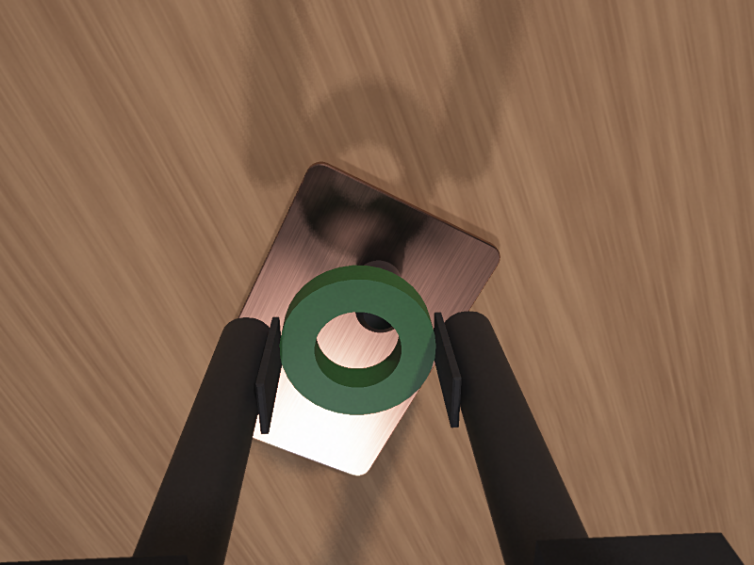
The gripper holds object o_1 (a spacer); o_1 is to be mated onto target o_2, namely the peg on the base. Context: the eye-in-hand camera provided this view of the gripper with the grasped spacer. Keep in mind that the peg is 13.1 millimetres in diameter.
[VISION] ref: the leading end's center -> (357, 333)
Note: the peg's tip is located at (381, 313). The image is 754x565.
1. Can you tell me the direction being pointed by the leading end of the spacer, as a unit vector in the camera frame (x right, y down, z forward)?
[-0.04, -0.40, 0.91]
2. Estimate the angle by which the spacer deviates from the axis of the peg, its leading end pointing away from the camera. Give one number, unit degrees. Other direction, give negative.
0
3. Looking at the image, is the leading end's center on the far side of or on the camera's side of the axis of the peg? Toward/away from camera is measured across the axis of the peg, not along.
Far side
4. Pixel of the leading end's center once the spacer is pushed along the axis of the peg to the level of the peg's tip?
(357, 320)
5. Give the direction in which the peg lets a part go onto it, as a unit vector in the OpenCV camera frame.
[-0.04, -0.40, 0.91]
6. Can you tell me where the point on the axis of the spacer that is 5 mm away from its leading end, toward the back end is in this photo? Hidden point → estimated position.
(357, 343)
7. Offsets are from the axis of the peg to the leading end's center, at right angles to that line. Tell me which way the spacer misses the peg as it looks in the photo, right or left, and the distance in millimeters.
Left, 6 millimeters
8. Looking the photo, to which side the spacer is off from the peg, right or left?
Left
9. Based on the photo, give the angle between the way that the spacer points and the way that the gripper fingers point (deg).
0
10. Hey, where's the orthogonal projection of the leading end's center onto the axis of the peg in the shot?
(382, 326)
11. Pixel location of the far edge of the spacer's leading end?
(362, 394)
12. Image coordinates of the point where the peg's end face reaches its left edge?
(363, 314)
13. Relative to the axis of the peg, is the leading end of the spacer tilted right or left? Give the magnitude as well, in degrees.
0°
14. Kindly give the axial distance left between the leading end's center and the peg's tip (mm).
7
